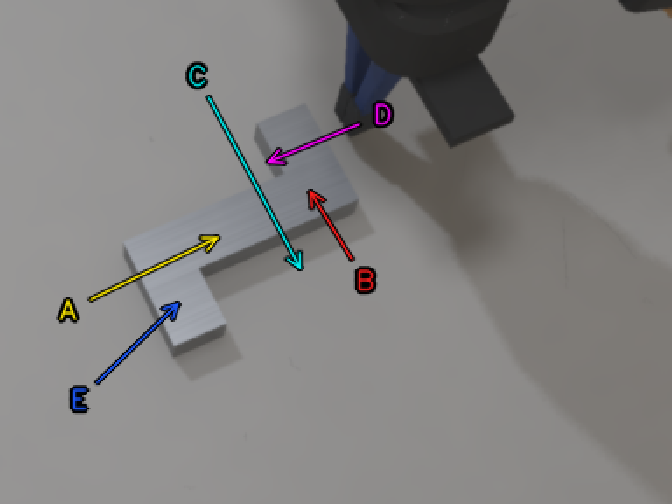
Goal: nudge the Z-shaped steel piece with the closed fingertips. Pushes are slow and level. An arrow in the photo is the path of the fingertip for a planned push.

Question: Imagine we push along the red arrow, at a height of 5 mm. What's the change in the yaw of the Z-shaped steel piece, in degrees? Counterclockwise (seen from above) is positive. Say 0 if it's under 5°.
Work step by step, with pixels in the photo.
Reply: The push goes from [351, 259] to [310, 192].
In the photo, it goes mostly up.
The center of mass is at [240, 227].
The push's line passes right of the center of mass.
Pushing up, right of the center of mass, turns it counterclockwise.
Answer: 19
